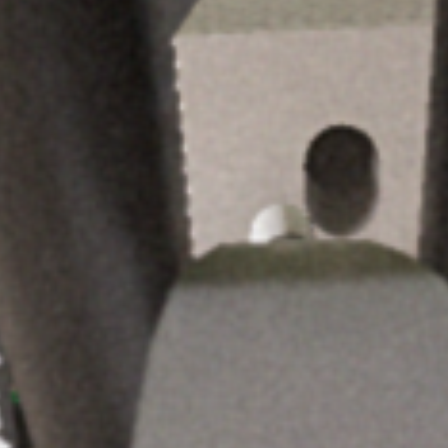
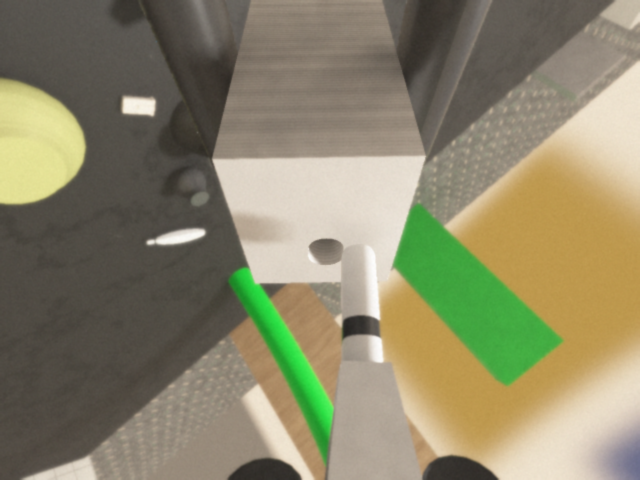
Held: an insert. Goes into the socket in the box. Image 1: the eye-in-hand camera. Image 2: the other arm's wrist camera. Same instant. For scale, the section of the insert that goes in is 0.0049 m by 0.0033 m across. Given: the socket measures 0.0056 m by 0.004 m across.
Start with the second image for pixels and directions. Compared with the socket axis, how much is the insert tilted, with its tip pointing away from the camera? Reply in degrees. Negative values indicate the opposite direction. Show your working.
If it were straight, the insert would be seen about 58° from end-on
It's seen about 58° from end-on
Its back end leans 58 - 58 = 0°
Answer: 0
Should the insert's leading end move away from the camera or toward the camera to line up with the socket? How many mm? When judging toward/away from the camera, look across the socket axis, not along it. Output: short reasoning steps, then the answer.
Tip at (357,255), socket at (325,252)
Gap along the axis ≈ 2.3 mm
Pushed straight in, it lands at (355,237)
Its miss has a component of 13.2 px toward the camera
Scale that way ≈ 5.11 px/mm
Offset = 13.2 / 5.11 = 2.6 mm
Answer: away, 2.6 mm
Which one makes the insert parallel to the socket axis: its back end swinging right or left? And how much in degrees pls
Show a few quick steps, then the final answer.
Tip at (357,255)
10 mm back along its center line: (361,353)
If it were straight, that would be at (365,353)
The difference has a component of 4.6 px left
At about 11.6 px/mm, that's 4.6 / 11.6 = 0.4 mm
Its back end leans asin(0.4 / 10) = 2° that way, so its tip points right
Answer: right, 2°
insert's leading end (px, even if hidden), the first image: (283,251)
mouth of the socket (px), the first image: (342,182)
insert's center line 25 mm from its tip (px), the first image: (304,412)
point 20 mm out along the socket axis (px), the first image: (357,287)
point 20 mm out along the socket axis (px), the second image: (331,461)
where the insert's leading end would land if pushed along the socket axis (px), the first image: (284,240)
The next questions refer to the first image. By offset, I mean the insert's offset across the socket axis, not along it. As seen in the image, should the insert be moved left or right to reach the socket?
Right
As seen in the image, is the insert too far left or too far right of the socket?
Too far left
